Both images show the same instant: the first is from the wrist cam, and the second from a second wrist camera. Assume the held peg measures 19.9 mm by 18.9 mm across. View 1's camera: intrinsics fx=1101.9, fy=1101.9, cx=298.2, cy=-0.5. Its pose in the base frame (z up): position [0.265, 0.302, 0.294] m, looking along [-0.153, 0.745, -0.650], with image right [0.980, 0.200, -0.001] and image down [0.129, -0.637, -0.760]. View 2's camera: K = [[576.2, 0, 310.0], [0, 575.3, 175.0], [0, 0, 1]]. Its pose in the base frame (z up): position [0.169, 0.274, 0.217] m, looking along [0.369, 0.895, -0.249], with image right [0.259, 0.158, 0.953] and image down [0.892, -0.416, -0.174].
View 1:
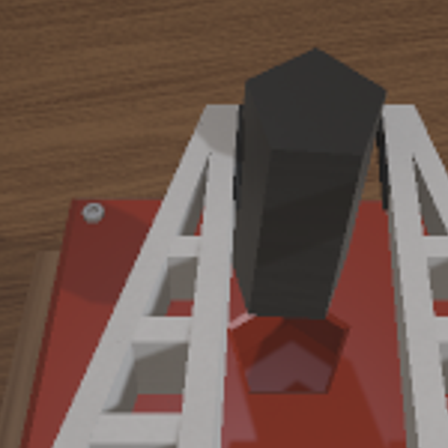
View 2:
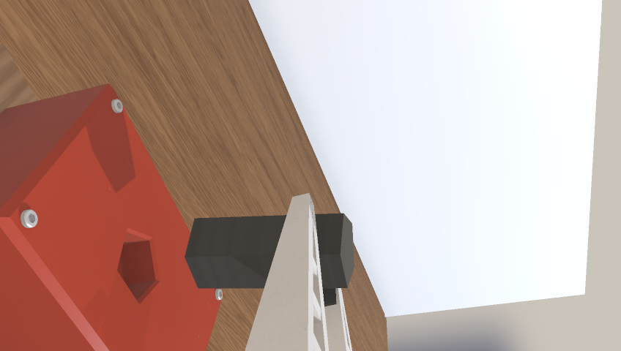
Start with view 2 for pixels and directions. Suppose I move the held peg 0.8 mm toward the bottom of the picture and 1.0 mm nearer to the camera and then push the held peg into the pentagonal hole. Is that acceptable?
No. Swing the held peg's back end 7° toward the top of the picture, pivoting on its tip. Then make that move, and guide it straight in.
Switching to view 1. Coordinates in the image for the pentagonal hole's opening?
[288, 343]
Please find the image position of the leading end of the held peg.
[287, 270]
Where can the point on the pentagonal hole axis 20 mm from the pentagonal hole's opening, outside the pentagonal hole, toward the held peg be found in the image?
[287, 275]
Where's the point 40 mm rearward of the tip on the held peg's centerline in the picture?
[314, 116]
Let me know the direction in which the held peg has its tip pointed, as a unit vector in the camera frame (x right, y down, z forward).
[-0.10, 0.71, 0.70]
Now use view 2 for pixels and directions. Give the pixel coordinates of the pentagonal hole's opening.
[140, 263]
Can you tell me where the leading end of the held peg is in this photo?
[201, 251]
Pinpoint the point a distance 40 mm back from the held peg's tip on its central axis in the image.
[337, 249]
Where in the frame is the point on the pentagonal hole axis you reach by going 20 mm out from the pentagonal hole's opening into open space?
[201, 254]
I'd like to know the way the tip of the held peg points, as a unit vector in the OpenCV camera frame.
[-0.97, 0.05, 0.25]
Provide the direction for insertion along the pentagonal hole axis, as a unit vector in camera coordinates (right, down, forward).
[-0.95, 0.17, 0.25]
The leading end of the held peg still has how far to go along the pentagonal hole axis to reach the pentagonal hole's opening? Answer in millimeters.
19.5 mm
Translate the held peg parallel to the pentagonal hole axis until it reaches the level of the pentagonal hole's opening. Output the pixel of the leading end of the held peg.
[141, 260]
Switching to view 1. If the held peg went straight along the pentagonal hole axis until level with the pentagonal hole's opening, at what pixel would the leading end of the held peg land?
[288, 337]
